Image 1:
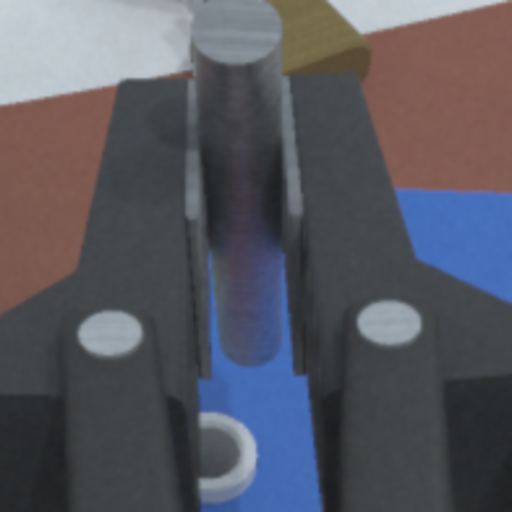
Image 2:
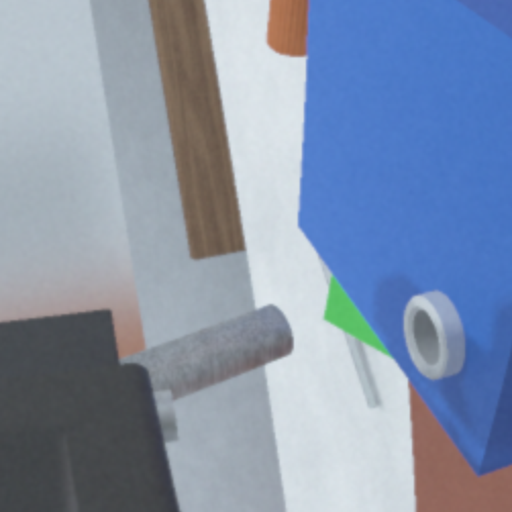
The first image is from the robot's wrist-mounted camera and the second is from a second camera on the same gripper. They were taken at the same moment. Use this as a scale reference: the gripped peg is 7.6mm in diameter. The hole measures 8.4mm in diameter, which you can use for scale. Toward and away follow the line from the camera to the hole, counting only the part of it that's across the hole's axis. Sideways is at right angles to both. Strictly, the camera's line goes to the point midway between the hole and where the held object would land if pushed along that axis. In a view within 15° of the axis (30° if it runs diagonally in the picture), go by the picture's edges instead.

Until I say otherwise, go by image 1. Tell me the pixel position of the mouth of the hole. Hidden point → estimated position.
[207, 450]
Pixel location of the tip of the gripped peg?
[250, 339]
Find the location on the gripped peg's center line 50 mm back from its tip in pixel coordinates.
[239, 100]
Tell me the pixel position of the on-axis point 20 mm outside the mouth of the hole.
[203, 365]
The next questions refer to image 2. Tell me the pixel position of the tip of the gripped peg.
[278, 329]
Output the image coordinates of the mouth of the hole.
[423, 338]
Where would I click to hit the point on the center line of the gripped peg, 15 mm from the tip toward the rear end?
[181, 367]
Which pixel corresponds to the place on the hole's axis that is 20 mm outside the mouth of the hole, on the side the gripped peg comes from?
[295, 371]
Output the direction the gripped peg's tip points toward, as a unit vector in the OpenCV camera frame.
[0.90, -0.22, 0.38]
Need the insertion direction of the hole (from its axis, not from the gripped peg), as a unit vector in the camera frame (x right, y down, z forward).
[0.96, -0.14, 0.22]
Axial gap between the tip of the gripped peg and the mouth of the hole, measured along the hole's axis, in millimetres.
21 mm
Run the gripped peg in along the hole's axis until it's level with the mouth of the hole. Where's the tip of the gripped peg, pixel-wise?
[416, 296]
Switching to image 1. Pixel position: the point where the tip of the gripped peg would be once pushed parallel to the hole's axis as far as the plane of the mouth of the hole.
[250, 431]
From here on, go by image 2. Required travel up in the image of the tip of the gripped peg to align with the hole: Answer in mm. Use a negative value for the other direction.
-6
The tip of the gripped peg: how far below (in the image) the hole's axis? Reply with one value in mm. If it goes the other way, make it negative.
-6
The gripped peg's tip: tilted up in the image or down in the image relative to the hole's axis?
up
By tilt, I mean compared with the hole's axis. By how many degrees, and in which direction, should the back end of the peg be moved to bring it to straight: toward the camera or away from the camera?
7°, away from the camera
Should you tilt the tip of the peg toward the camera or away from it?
toward
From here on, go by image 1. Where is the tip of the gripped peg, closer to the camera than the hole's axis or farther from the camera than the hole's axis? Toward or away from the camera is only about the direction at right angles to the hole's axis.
farther
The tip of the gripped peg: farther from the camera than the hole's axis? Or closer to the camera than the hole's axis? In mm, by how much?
farther, 3 mm
